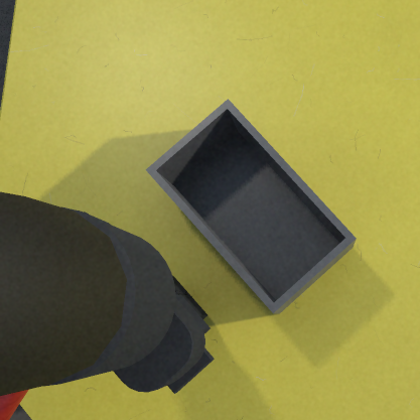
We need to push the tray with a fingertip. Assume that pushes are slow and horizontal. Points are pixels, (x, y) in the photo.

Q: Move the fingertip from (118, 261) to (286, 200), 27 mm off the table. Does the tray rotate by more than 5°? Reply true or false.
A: false
